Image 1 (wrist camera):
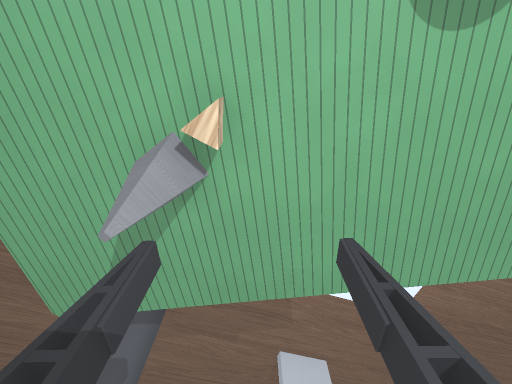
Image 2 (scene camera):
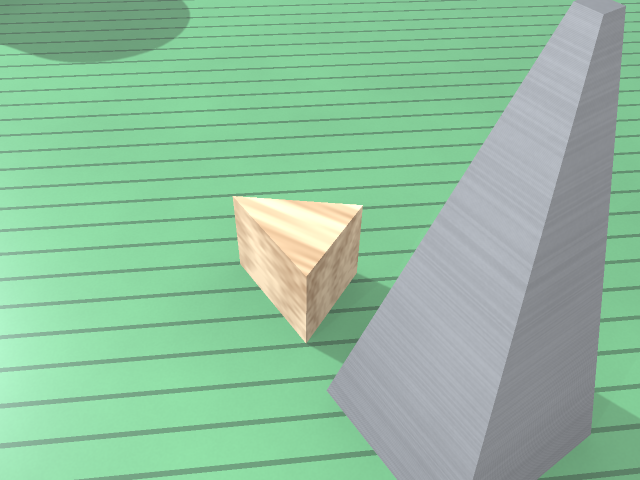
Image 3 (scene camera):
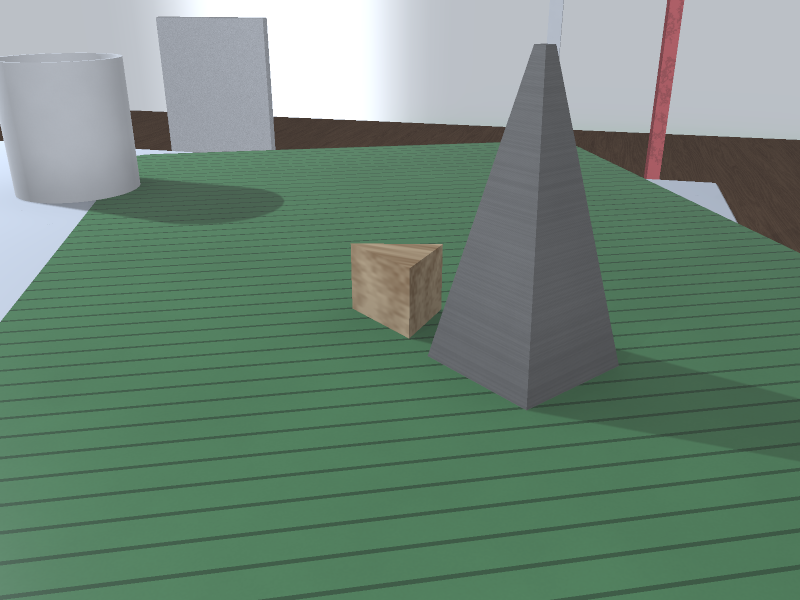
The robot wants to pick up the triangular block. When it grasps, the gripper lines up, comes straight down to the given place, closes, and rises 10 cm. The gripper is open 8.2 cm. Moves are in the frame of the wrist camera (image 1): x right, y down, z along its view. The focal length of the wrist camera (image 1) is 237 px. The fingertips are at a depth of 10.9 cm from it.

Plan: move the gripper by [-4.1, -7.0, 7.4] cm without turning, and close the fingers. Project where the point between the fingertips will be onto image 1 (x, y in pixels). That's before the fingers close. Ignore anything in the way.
[197, 136]

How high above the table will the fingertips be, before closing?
4.2 cm

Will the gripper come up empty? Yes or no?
Yes

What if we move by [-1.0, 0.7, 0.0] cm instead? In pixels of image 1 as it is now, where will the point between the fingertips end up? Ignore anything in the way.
[226, 267]

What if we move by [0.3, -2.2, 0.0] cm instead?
[253, 204]

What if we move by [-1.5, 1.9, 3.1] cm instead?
[224, 271]
